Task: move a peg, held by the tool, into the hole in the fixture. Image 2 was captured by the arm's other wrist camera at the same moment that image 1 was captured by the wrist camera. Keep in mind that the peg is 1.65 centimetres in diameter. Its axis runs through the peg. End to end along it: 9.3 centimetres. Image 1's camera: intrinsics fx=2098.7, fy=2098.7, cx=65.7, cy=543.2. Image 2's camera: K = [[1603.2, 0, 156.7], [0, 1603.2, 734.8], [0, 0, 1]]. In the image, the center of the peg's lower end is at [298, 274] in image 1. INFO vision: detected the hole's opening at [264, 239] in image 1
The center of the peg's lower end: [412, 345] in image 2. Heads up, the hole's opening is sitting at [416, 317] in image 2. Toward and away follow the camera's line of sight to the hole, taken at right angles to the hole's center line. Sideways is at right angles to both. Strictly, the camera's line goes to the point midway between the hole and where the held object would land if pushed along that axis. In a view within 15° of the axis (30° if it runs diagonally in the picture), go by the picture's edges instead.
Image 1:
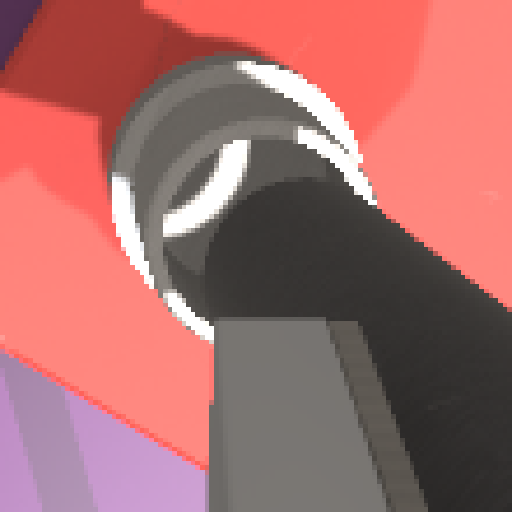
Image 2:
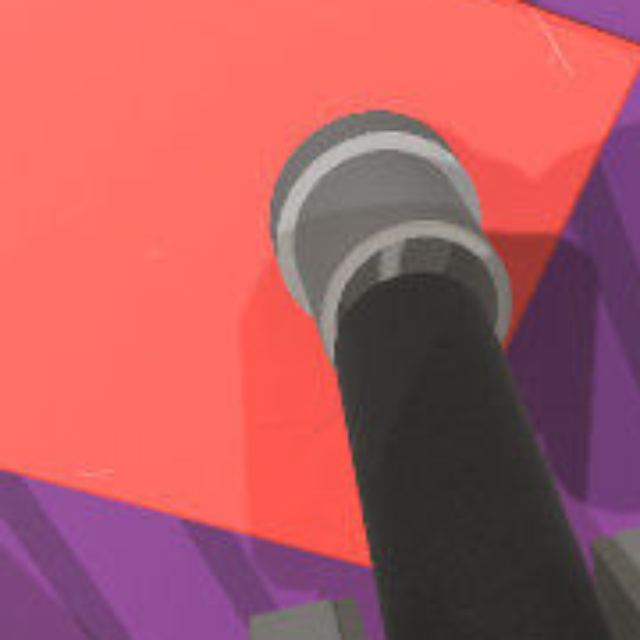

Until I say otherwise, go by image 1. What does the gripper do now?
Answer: Swing the peg's rear end 4 deg to the left, pivoting on its leading end. Move the peg 2.0 mm to the left and 1.2 mm toward the top of the picture. Then slide it straight in.
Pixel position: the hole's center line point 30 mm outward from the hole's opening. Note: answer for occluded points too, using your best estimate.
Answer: [307, 316]
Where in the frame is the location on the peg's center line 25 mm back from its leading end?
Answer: [362, 343]
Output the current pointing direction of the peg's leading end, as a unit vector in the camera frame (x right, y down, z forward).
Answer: [-0.08, -0.32, 0.94]
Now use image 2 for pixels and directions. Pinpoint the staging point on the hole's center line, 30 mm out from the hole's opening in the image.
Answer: [475, 440]
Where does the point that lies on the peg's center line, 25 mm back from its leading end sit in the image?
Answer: [444, 459]
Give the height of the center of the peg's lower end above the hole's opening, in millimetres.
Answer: 9.1
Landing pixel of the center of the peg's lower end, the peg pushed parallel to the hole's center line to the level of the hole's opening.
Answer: [397, 311]
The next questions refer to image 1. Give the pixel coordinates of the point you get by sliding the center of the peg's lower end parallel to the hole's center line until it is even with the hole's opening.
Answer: [286, 253]
